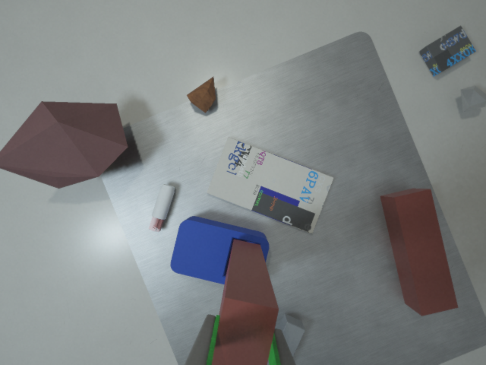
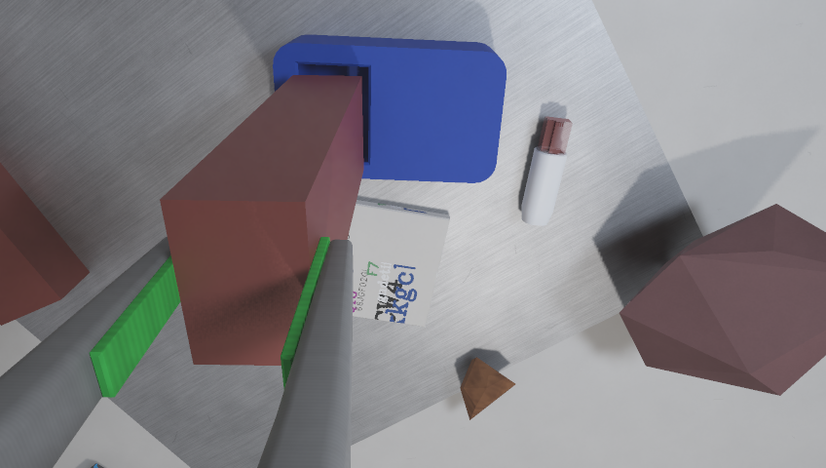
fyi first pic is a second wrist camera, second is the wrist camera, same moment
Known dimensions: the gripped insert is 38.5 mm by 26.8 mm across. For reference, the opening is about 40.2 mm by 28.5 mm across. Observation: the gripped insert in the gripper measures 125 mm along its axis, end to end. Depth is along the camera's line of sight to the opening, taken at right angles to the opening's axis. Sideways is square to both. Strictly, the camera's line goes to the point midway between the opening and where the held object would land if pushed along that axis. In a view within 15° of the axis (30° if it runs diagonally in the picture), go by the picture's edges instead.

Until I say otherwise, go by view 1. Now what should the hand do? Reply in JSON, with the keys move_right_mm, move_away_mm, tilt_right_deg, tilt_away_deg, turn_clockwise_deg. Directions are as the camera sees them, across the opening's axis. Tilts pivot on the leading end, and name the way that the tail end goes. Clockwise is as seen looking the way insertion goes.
{"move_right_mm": -1.2, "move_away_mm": 1.4, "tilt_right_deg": 0, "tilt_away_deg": 0, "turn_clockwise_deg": 1}
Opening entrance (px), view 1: (241, 260)
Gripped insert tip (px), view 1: (243, 261)
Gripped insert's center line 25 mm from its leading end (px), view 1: (243, 270)
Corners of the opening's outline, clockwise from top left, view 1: (232, 237), (260, 244), (250, 282), (223, 276)
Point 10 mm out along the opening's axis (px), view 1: (241, 263)
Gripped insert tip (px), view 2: (329, 124)
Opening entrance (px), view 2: (334, 115)
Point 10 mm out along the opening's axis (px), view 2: (331, 121)
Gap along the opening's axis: 7.3 mm
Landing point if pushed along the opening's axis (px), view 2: (332, 119)
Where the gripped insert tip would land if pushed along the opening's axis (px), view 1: (243, 258)
